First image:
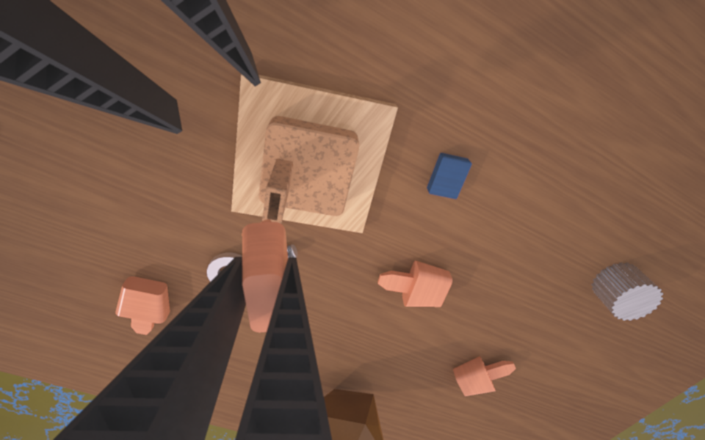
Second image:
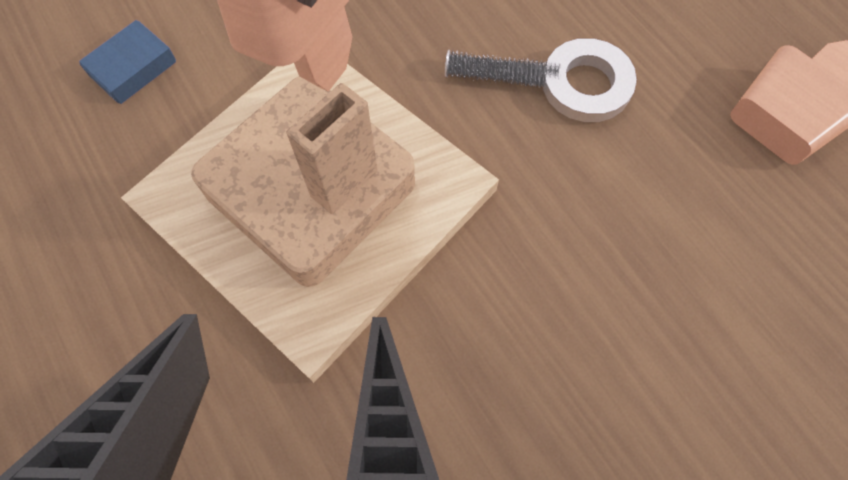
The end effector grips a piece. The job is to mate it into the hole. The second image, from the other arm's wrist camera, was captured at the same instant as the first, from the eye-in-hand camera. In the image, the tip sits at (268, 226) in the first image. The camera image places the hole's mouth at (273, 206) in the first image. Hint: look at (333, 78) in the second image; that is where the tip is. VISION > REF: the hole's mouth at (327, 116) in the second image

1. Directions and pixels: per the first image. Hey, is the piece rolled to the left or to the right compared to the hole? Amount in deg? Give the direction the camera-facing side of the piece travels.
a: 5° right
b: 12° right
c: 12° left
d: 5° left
c

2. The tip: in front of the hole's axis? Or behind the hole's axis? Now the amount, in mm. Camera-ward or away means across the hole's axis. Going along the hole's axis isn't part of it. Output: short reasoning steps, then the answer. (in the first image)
The first image: tip at (268, 226), hole at (273, 206)
The second image: tip at (333, 78), hole at (327, 116)
Let g be the gap along the axis, d the offset away from the first image's camera, and s the offset to the right in the first image
s ≈ 0.0 mm
In the first image it looks 7.7 mm out along the axis: 0.51 g + 0.86 d = 7.7
In the second image it looks 2.9 mm across the axis (right is positive): 0.9 d - 0.43 s = 2.9
Solving: g = 9.7 mm, d = 3.2 mm
Answer: behind, 3.2 mm

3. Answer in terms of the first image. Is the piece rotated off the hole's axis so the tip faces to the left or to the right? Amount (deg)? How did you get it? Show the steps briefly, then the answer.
Tip at (268, 226)
30 mm back along its center line: (266, 279)
If it were straight, that would be at (253, 278)
The difference has a component of 13.3 px to the right
At about 3.27 px/mm, that's 13.3 / 3.27 = 4.1 mm
Its back end leans asin(4.1 / 30) = 8° that way, so its tip points to the left
Answer: left, 8°

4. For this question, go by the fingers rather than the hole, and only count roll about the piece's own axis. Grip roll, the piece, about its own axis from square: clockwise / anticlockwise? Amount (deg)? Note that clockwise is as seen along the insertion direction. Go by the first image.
0°
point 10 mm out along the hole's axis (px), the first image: (270, 219)
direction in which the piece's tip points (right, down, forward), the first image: [-0.16, -0.52, 0.84]
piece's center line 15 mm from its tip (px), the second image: (313, 17)
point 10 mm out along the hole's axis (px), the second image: (319, 86)
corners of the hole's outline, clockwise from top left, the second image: (297, 130), (341, 91), (356, 102), (312, 142)
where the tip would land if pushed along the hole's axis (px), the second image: (339, 107)
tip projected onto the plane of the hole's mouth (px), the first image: (271, 213)
